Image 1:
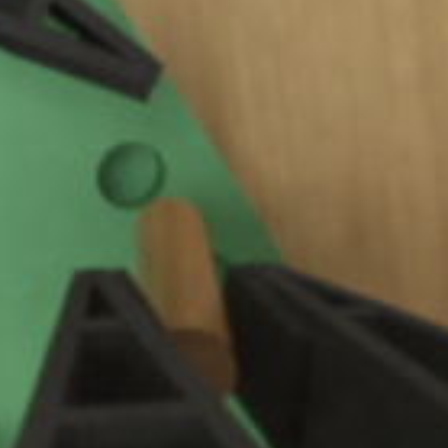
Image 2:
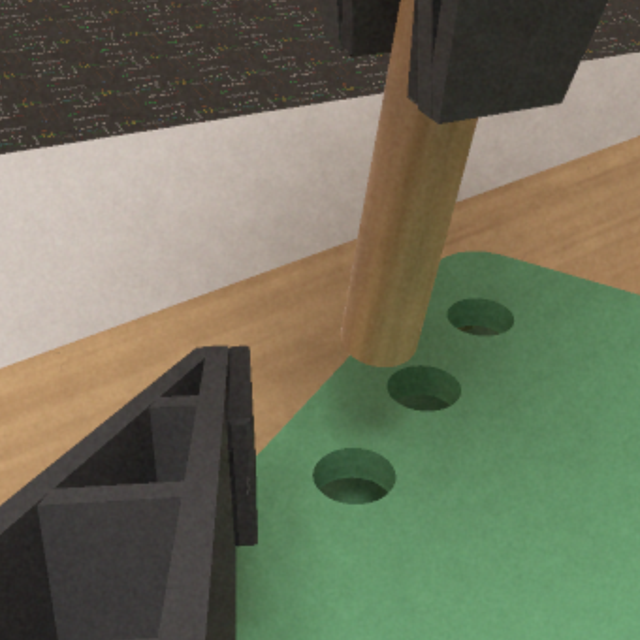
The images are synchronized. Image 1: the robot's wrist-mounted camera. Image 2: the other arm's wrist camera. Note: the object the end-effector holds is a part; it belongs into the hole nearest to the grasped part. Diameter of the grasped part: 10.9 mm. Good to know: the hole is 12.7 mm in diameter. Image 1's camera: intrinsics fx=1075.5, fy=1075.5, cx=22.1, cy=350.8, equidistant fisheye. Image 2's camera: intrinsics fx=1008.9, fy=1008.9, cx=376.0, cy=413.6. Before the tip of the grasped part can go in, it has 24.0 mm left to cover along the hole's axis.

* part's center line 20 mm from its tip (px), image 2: x=403, y=227
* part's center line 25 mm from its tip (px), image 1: x=175, y=282

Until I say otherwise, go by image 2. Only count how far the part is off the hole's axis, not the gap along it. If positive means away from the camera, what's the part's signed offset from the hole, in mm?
+2 mm
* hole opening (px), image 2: x=354, y=475
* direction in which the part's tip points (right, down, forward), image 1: [0.09, -0.39, 0.92]
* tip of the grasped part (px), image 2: x=378, y=338
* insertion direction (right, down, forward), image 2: [-0.05, 0.77, 0.63]
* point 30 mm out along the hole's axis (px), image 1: x=173, y=220
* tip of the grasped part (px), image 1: x=168, y=230
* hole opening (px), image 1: x=131, y=176

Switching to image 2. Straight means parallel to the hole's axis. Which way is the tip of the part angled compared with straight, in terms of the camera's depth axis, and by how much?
Away from the camera, 10°

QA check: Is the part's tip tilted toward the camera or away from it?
The tip is tilted 10° away from the camera.
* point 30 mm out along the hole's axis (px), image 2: x=362, y=310
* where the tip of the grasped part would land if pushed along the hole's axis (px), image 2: x=371, y=465

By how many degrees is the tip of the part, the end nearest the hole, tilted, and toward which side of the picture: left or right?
6° to the left

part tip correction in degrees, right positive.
6
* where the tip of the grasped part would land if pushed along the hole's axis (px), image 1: x=135, y=194

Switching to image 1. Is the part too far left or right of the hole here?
right

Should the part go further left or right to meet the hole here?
left

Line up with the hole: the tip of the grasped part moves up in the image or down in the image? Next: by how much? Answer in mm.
3 mm up

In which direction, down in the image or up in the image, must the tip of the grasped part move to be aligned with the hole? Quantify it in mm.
3 mm up
